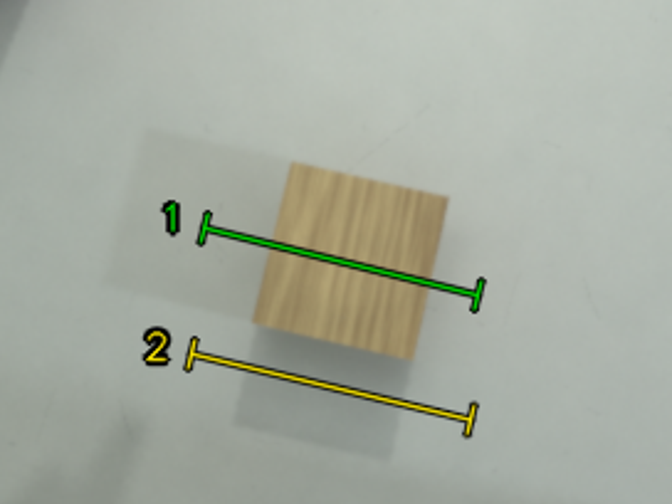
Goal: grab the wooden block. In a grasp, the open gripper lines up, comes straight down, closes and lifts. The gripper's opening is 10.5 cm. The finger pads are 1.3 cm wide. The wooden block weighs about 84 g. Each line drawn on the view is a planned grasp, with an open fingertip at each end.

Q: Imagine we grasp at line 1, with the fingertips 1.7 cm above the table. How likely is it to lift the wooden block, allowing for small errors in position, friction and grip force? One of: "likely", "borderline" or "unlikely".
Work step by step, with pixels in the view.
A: Open fingertips: [204, 228] and [477, 295]
Way in: clear.
The fingers overlap it by 2.4 cm from their tips.
Width at the pads: 5.7 cm
Once gripped, the pads press on it head-on.
Weight: about 84 g
Center of mass: [353, 263], 0.0 cm horizontally from the middle of where it's gripped
The pads can hold that.
Answer: likely
